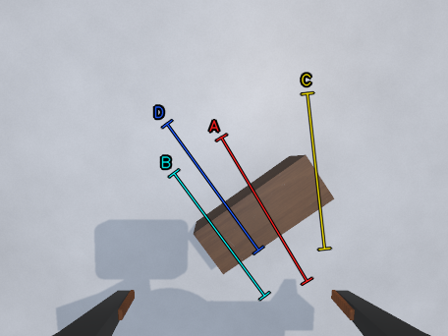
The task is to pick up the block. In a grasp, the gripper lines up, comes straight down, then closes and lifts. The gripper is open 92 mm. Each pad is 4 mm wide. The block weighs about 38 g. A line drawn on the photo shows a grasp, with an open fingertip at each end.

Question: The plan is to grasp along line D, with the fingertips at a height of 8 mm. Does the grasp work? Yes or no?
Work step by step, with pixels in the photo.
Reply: Open fingertips: (167, 123) and (258, 250)
Way in: clear.
The fingers overlap it by 25 mm from their tips.
Width at the pads: 29 mm
Once gripped, the pads press on it about 15° from head-on.
Weight: about 38 g
Center of mass: (258, 211), 13 mm horizontally from the middle of where it's gripped
The pads can hold that.
Answer: Yes
